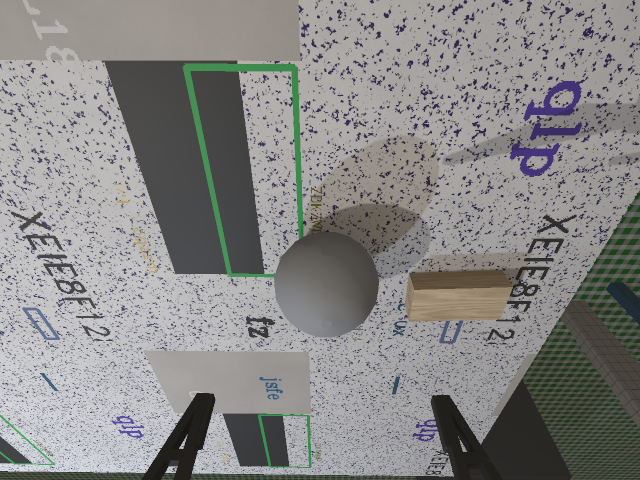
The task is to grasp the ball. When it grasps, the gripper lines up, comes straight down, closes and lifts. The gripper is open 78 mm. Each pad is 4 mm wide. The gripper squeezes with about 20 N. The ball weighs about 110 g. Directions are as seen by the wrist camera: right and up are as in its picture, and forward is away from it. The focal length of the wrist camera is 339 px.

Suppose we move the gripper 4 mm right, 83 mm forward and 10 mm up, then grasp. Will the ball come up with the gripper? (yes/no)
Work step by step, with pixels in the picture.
Open fingertips: (264, 316) and (392, 317)
Their height above the table: 64 mm
Way in: clear.
The fingers overlap it by 6 mm from their tips.
They meet a corner or a slope.
That's too steep for friction to hold.
Answer: no
